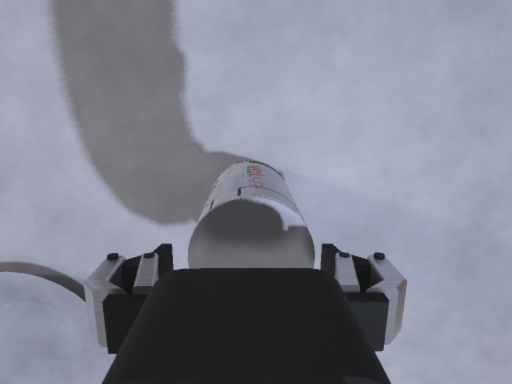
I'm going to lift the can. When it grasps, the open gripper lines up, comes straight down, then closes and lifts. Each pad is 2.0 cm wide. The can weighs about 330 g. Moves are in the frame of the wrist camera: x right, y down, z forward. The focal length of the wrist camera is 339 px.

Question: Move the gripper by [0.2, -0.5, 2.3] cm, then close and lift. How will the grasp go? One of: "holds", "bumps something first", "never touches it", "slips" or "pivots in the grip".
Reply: holds

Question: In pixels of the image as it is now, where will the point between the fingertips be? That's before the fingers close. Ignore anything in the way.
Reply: [251, 245]

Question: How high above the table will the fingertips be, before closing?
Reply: 10.8 cm
